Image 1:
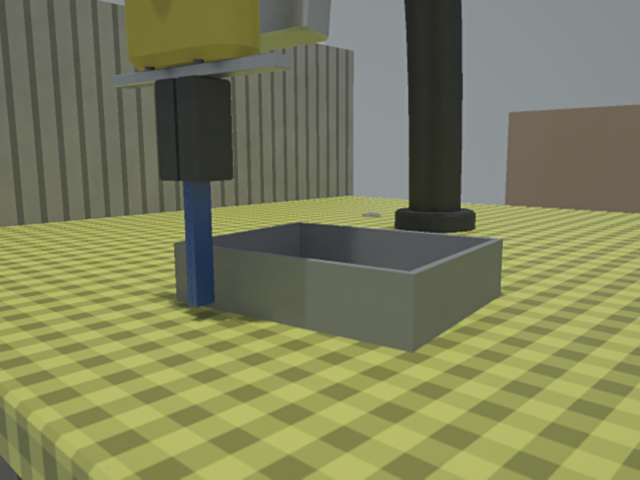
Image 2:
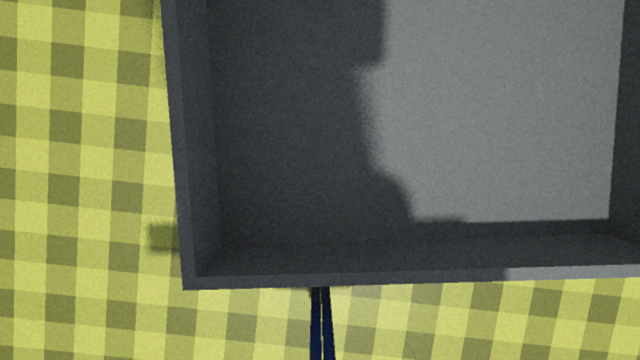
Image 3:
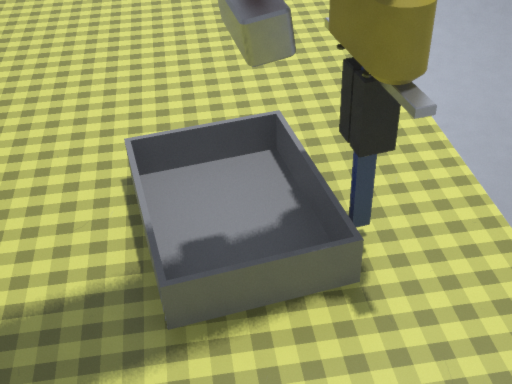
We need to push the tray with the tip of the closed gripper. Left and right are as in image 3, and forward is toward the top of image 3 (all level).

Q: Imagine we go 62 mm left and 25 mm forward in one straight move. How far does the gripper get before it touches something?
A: About 15 mm
